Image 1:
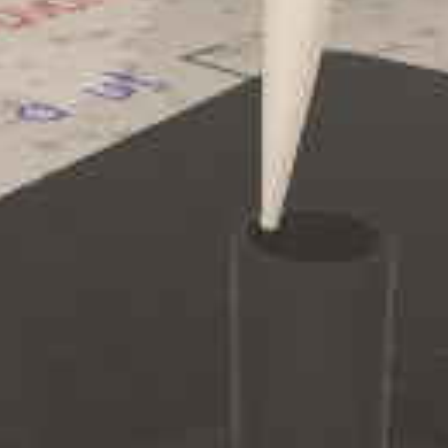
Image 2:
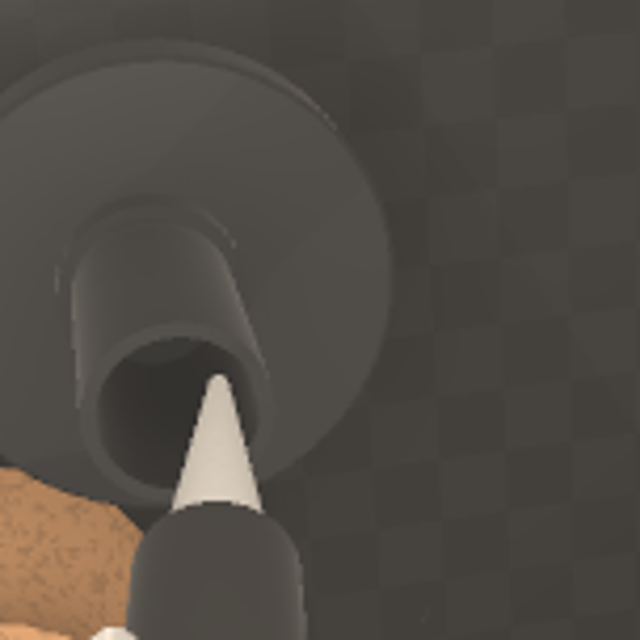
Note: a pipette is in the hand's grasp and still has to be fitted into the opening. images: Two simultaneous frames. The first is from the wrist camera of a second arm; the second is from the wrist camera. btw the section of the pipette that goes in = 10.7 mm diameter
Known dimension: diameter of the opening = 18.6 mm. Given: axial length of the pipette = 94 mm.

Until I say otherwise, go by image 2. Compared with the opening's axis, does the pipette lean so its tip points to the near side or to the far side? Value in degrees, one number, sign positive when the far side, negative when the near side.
-1
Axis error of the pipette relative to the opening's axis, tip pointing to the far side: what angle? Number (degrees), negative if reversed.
-1
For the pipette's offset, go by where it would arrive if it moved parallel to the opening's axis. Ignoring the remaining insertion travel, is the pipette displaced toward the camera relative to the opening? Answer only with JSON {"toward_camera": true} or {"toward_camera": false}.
{"toward_camera": true}
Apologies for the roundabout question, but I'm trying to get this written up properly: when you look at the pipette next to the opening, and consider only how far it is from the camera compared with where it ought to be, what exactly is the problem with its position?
It's too close to the camera
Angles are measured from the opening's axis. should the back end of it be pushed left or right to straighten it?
right
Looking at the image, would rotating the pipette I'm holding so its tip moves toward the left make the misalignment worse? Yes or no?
No
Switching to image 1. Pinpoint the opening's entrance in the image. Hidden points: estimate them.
(314, 235)
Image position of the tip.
(268, 225)
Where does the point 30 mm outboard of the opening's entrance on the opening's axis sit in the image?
(318, 1)
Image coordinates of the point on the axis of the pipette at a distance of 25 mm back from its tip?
(293, 35)
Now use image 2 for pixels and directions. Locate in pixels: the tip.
(218, 383)
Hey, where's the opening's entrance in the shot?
(178, 414)
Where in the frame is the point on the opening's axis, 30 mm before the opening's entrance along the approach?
(205, 539)
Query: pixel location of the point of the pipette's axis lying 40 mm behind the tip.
(216, 575)
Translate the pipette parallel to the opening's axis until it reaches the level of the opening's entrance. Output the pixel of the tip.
(217, 378)
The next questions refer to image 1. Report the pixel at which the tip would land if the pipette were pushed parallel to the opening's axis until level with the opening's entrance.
(268, 236)
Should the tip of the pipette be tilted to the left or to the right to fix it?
The tip should be tilted to the right.
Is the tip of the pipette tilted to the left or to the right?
The tip is tilted to the left.
